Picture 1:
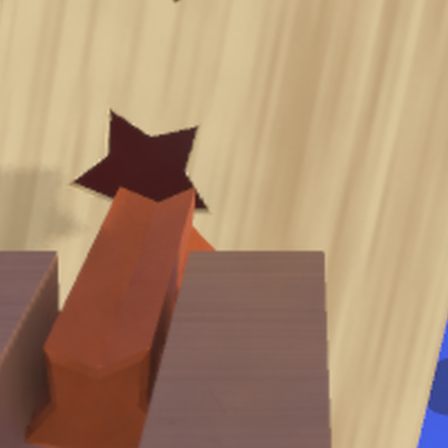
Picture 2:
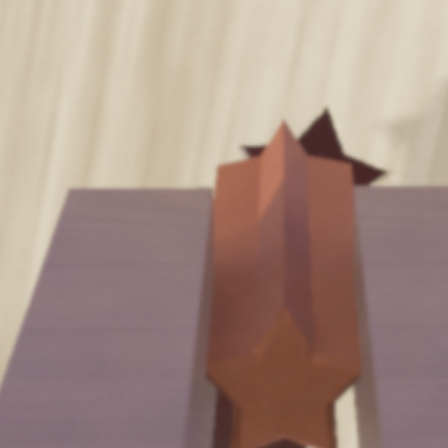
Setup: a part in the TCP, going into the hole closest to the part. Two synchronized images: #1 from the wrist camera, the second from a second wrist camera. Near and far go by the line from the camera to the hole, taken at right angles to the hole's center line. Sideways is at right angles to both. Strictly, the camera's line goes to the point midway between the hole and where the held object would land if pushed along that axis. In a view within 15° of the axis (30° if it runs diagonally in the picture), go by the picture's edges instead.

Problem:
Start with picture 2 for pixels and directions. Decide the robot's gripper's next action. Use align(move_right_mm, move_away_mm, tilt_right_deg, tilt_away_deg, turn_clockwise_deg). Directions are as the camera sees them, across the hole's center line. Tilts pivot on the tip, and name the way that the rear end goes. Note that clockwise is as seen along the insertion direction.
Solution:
align(2.8, 3.8, 0, 0, 11)
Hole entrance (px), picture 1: x=143, y=176
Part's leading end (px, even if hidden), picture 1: x=159, y=234
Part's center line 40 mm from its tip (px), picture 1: x=106, y=394
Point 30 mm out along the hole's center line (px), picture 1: x=104, y=265
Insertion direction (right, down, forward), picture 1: [-0.01, -0.21, 0.98]
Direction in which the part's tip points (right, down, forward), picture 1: [-0.01, -0.21, 0.98]
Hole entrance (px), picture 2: x=311, y=183
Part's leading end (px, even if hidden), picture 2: x=284, y=183
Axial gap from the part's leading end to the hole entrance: 9.7 mm
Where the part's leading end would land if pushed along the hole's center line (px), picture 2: x=284, y=150
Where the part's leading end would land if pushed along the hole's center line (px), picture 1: x=168, y=208
